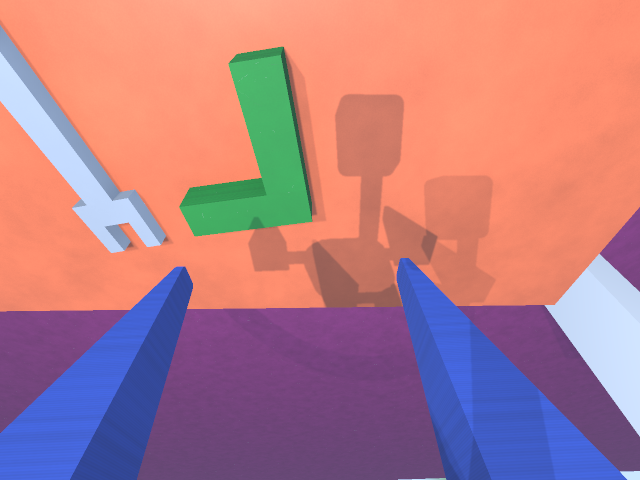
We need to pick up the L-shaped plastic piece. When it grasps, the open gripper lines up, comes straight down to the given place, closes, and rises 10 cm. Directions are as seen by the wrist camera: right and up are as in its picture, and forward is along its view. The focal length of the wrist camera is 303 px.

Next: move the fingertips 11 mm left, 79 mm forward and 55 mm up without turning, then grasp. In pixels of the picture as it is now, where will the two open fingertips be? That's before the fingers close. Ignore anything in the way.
(223, 181) and (352, 177)

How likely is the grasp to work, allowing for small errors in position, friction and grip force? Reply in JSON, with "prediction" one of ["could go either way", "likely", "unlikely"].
{"prediction": "could go either way"}

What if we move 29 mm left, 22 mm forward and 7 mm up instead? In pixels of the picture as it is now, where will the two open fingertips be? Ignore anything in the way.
(149, 255) and (327, 248)

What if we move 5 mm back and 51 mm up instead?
(183, 152) and (401, 145)

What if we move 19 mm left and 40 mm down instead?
(144, 370) and (353, 361)

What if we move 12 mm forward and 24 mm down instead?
(200, 323) and (391, 315)
